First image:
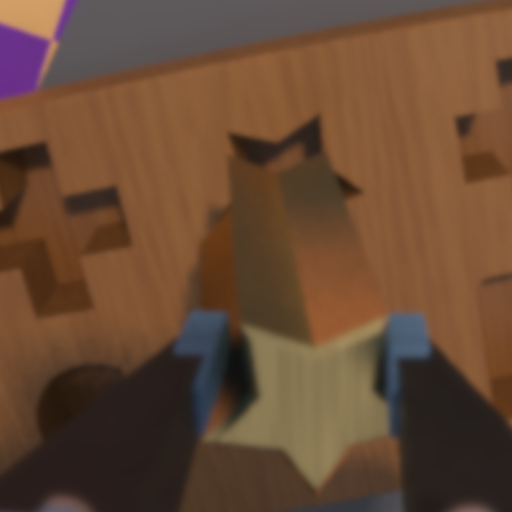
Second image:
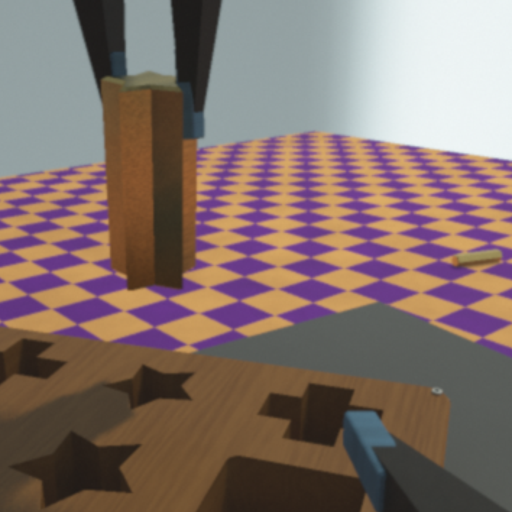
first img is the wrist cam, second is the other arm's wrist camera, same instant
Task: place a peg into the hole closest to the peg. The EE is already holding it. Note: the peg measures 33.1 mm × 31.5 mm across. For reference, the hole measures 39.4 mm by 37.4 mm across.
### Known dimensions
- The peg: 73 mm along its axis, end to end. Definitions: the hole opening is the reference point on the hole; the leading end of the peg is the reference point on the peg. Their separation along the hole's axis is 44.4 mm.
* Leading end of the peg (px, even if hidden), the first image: x=277, y=213
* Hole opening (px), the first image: x=286, y=184
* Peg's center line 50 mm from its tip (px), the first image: x=300, y=329
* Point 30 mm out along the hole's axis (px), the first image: x=285, y=219
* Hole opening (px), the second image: x=153, y=385
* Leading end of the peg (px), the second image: x=153, y=276
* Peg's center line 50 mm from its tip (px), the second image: x=151, y=147
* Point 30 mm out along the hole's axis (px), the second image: x=149, y=316
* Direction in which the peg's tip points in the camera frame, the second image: [-0.02, 0.86, 0.50]
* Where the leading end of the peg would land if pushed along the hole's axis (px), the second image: x=158, y=378
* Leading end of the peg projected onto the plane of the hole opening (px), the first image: x=280, y=161
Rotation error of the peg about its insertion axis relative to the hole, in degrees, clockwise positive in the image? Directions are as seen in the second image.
+11
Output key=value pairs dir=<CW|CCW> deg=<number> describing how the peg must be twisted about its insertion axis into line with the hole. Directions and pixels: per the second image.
dir=CCW deg=11
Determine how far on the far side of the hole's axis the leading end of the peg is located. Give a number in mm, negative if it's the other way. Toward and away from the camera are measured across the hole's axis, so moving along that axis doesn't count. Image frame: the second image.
6
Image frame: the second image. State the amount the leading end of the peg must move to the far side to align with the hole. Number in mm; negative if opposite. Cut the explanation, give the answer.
-6
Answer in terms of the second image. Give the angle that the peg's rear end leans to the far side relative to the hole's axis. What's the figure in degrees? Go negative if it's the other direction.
-7
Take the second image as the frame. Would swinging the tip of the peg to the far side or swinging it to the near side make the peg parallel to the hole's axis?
Near side
